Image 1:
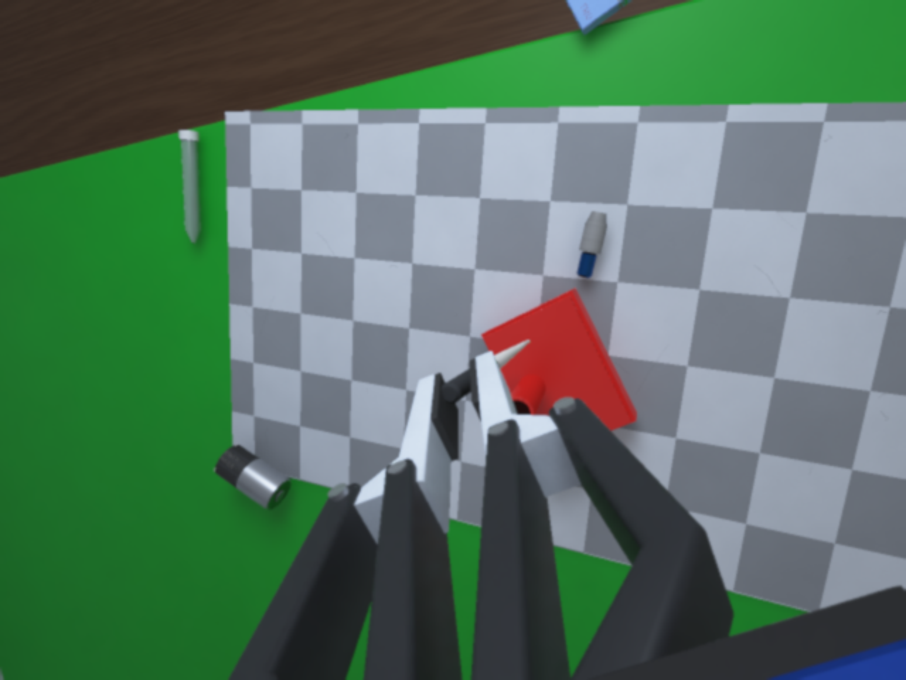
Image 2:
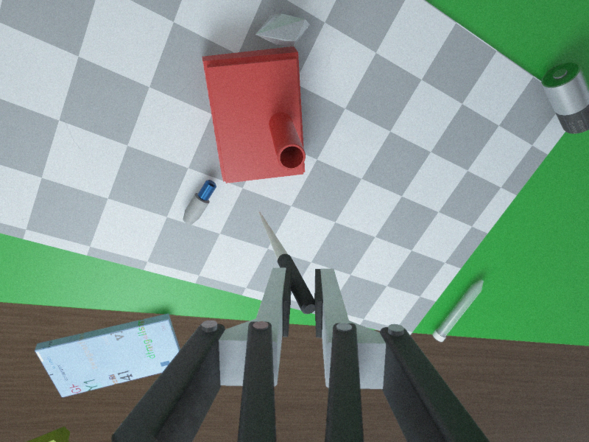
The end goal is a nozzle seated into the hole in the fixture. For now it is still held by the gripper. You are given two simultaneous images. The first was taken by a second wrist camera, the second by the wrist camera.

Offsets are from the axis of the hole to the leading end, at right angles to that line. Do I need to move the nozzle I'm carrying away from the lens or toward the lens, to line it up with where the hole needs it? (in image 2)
I need to move it toward the lens.
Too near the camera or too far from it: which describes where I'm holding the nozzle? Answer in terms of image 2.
Too far from it.
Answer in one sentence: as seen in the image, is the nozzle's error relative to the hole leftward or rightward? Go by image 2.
Its error is leftward.
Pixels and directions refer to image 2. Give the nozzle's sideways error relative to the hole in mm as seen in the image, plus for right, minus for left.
-22.9 mm
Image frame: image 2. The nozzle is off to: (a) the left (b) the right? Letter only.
a
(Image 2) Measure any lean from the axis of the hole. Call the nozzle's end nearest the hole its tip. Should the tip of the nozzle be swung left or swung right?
It should be swung right.
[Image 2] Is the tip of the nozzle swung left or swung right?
It's swung left.
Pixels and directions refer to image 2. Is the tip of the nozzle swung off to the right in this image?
No.
